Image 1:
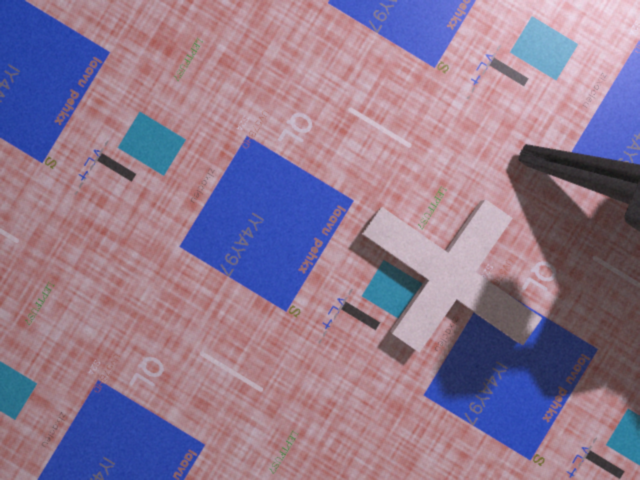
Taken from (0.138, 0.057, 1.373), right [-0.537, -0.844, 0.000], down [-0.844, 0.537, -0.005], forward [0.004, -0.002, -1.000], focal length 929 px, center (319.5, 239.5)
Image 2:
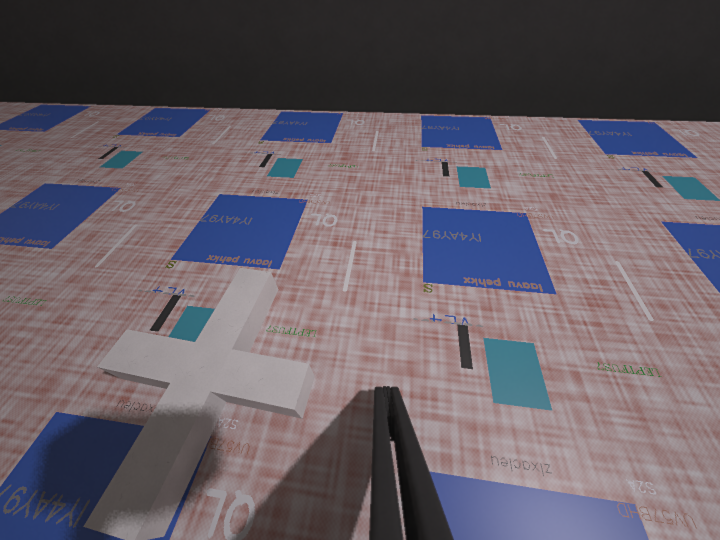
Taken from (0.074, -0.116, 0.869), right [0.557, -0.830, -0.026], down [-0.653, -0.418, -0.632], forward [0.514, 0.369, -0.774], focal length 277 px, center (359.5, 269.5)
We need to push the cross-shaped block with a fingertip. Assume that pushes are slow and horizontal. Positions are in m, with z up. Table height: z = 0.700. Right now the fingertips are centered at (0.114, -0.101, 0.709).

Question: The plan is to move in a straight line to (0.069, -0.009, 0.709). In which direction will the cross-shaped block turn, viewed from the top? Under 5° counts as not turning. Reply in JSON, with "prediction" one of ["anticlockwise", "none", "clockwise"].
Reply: {"prediction": "none"}
